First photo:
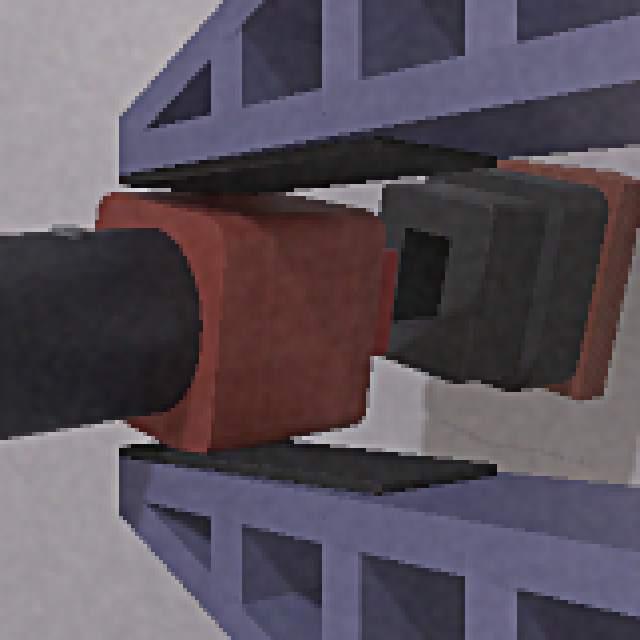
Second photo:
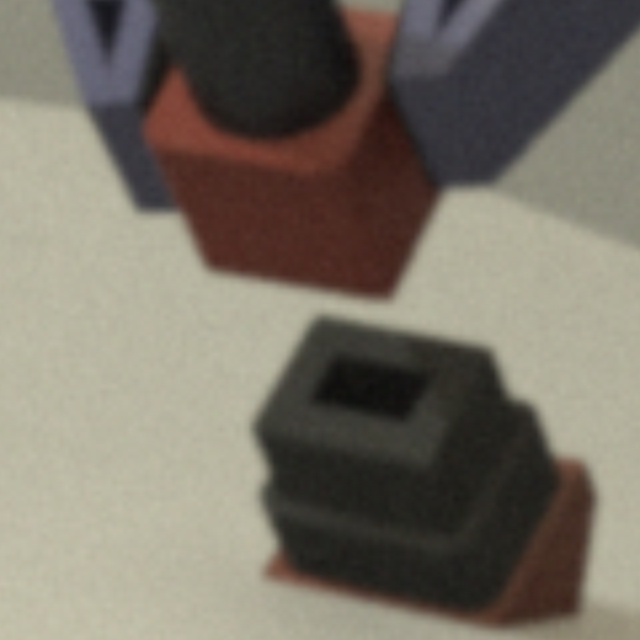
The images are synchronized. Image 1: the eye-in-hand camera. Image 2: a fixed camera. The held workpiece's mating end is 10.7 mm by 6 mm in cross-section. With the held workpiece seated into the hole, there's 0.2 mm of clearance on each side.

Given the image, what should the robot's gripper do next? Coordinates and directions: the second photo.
Tilt the held workpiece's rear end 3.3° away from the camera, pivoting on its tip. Turn it 2.1° clockwise, as seen from its rear end. Move the held workpiece 2.6 mm left and 2.8 mm toward the camera. Then slide it straight in.
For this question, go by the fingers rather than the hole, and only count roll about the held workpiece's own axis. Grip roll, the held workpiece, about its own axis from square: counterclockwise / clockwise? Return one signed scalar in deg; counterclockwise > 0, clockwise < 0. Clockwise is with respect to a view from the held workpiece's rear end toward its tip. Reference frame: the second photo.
-12.7
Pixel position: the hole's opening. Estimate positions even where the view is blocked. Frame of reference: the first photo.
(420,281)
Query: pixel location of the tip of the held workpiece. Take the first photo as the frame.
(372,296)
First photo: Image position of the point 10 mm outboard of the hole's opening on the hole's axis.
(362,285)
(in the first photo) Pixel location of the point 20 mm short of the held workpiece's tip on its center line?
(222,313)
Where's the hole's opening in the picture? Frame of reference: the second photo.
(371,387)
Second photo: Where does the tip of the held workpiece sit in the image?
(354,271)
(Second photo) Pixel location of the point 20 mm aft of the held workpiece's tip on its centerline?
(300,137)
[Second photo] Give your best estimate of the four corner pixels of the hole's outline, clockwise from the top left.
(335,353), (435,373), (407,423), (307,402)
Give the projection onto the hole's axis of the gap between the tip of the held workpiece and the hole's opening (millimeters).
12.8
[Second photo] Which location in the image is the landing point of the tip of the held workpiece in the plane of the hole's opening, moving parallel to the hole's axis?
(388,358)
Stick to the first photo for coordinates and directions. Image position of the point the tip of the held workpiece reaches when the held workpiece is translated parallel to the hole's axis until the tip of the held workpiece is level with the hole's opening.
(447,290)
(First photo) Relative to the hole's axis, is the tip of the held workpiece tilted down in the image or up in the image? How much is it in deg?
0.8° up
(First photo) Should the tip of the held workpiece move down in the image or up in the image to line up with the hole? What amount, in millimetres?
1.2 mm up
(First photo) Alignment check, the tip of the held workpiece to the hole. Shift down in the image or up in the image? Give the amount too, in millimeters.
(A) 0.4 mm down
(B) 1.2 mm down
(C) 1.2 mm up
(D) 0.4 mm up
C
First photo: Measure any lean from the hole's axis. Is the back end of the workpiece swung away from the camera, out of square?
Yes
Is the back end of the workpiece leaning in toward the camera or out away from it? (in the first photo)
away
